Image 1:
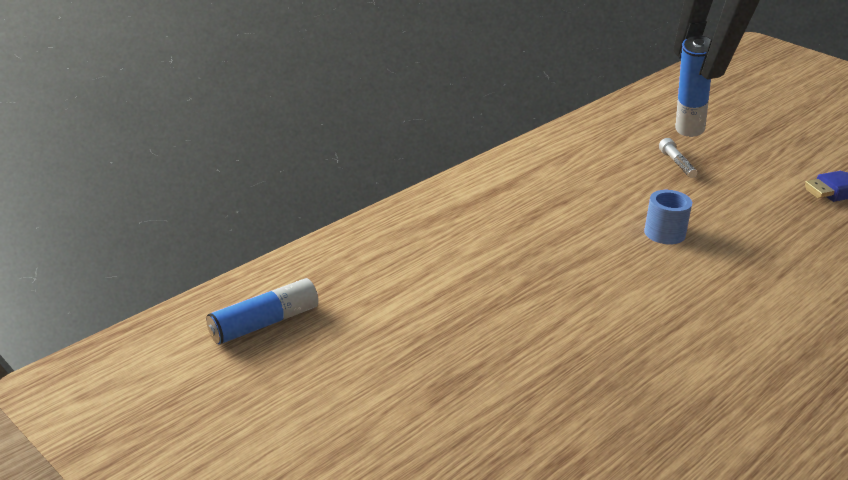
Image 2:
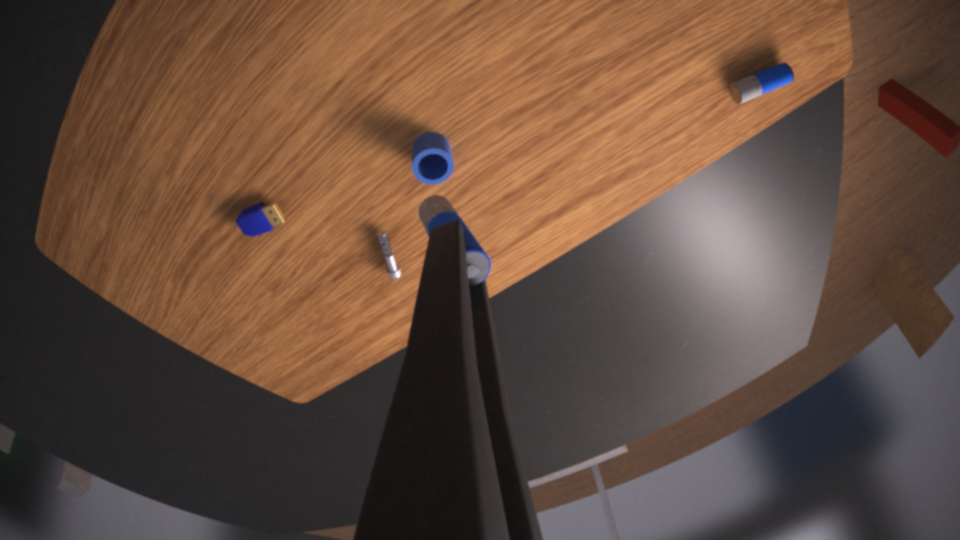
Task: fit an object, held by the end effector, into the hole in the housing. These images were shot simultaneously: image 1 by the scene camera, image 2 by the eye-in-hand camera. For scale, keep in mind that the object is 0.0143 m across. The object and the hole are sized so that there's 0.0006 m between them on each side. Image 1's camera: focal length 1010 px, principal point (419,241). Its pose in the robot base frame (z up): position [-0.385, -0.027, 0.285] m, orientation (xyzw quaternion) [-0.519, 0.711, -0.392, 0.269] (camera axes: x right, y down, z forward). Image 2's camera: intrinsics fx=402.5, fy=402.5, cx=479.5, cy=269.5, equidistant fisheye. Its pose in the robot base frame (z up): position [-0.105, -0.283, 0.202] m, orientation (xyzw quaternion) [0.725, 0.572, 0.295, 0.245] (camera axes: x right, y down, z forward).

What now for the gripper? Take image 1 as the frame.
Tilt the object's tail end 4° right and 16° away from the camera, pivoting on its tip. Move the object 0.27 cm left and 0.25 cm away from the camera. Then slide it straight in.
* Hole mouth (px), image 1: (671,200)
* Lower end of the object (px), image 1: (690,127)
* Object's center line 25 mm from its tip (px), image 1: (694,87)
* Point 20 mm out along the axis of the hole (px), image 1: (677,166)
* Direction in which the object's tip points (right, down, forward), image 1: [0.12, 0.68, 0.73]
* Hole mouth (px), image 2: (433,167)
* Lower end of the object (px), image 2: (434,210)
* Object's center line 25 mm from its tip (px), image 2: (449,235)
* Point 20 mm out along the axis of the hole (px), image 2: (435,187)
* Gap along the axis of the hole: 4.33 cm
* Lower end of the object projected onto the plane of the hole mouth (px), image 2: (430,161)
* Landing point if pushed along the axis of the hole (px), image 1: (675,203)
